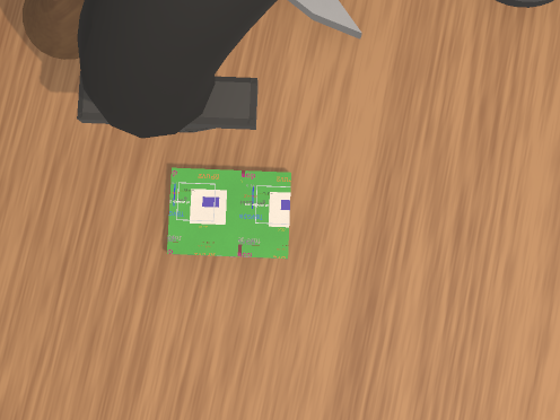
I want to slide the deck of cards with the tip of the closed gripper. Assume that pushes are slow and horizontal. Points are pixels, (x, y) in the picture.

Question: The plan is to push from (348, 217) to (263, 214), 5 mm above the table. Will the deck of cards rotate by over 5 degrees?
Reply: No.
